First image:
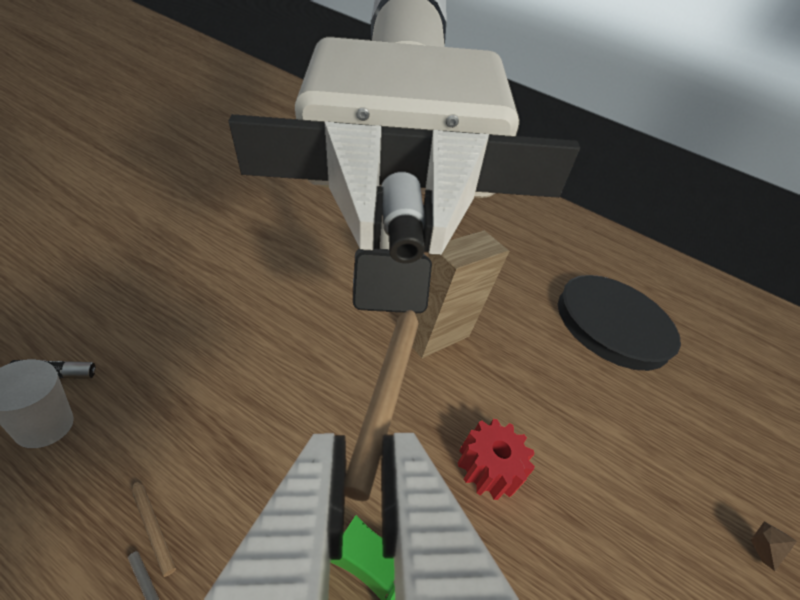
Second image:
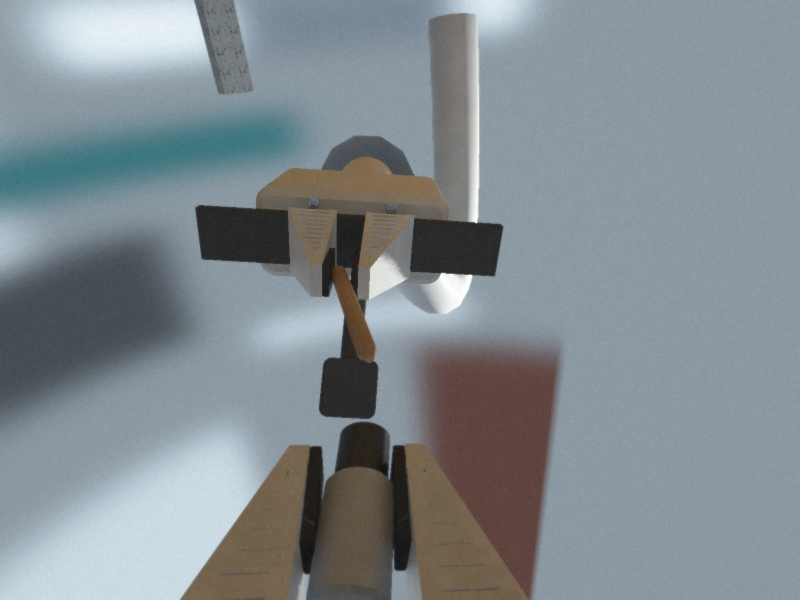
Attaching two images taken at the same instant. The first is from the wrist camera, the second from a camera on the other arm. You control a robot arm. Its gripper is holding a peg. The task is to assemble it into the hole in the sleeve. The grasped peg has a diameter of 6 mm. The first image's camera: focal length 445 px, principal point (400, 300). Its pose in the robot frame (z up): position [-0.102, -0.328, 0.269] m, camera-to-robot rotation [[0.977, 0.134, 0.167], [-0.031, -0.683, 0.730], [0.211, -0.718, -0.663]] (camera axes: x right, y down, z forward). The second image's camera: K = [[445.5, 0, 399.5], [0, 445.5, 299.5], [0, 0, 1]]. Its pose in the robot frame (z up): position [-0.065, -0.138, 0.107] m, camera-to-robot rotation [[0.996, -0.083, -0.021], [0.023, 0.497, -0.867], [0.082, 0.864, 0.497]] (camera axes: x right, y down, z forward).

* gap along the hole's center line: 26 mm
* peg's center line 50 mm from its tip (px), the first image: (359, 480)
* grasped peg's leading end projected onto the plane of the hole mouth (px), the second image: (361, 439)
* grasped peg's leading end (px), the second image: (369, 359)
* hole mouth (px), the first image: (407, 251)
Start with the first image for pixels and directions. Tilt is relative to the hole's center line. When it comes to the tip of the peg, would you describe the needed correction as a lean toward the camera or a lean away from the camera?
Toward
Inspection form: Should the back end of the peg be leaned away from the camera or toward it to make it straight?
The back end should be leaned 9° away from the camera.
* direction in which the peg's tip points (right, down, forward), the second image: [0.28, 0.51, -0.82]
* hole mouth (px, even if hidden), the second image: (365, 436)
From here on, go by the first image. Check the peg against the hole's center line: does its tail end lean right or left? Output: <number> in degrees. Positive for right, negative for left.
-16
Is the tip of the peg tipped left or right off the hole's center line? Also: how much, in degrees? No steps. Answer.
right, 16°
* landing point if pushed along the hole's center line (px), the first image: (404, 249)
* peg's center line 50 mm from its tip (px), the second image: (339, 276)
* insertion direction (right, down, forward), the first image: [-0.06, -0.77, 0.64]
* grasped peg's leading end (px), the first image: (410, 313)
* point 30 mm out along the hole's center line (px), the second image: (374, 347)
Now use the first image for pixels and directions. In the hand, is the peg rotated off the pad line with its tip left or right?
right
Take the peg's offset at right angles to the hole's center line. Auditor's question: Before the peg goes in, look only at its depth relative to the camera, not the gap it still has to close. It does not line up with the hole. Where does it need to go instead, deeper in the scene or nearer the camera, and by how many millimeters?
Deeper in the scene, 1 mm
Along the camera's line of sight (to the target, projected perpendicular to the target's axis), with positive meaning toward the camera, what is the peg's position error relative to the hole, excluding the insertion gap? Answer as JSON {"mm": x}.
{"mm": 1}
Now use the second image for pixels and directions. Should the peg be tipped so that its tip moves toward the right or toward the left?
Its tip should move toward the left.
